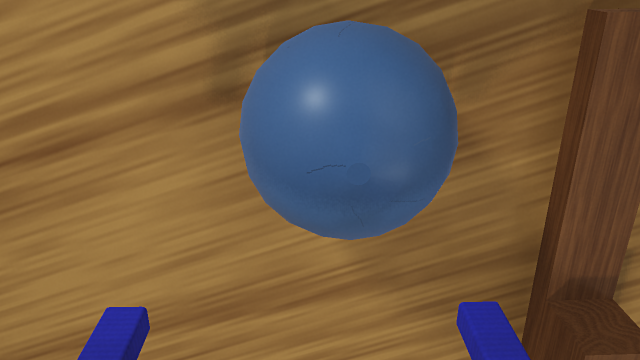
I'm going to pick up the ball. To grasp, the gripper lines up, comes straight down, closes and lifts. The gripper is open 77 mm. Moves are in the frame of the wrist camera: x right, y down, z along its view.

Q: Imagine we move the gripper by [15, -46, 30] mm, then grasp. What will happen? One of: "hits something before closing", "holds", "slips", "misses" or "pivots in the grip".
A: holds

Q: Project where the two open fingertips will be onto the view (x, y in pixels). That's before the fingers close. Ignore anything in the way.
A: [230, 140] and [476, 139]

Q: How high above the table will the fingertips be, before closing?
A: 41 mm

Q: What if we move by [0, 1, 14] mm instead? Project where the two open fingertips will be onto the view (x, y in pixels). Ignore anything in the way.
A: [165, 306] and [441, 302]
